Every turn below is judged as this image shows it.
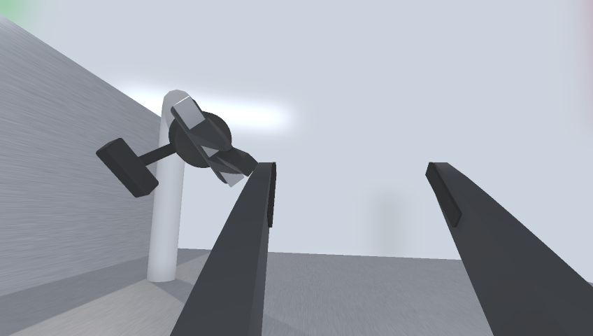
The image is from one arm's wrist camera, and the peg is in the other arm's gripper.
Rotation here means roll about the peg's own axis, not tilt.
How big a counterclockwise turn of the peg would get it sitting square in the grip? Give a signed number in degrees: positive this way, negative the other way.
-14
